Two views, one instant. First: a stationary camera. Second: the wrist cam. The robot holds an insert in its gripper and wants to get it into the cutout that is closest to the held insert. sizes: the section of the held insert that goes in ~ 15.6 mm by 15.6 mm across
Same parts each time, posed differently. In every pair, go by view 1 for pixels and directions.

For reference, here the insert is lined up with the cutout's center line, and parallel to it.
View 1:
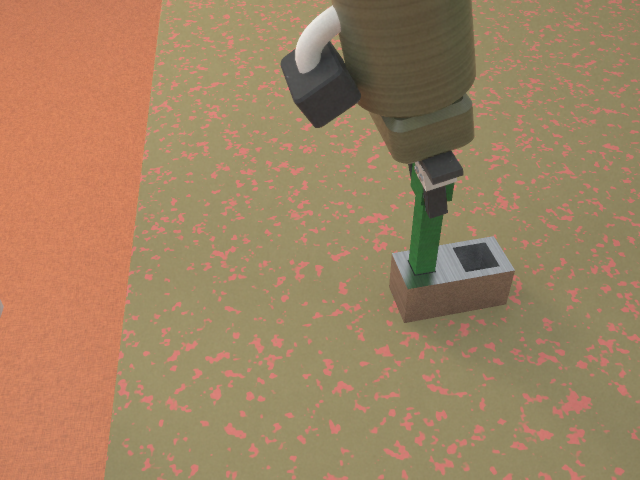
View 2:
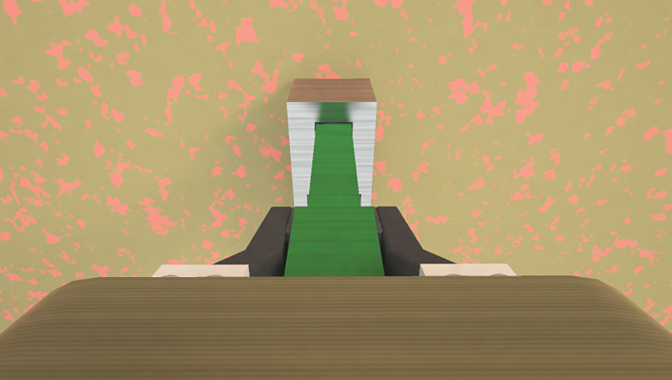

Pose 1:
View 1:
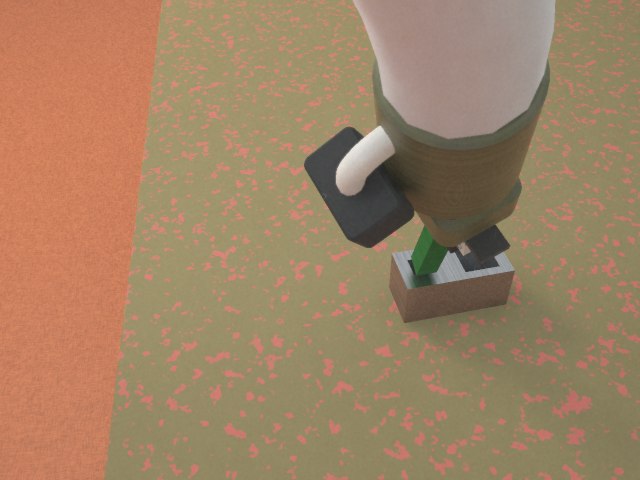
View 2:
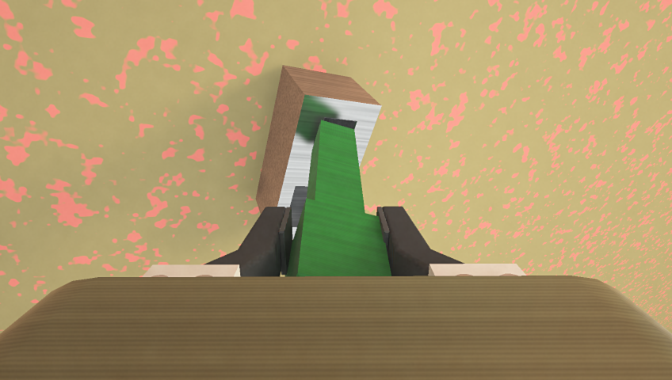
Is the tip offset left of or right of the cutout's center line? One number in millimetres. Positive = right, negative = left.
1.3

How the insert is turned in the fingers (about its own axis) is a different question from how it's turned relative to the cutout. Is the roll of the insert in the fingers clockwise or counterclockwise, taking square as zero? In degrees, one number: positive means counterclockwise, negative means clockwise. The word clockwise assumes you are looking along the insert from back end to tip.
-17

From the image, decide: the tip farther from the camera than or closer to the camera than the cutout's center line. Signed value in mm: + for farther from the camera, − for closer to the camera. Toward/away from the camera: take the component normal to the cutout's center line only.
-3.8

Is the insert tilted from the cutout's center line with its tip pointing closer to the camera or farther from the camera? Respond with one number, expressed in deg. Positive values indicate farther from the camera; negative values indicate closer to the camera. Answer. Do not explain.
20
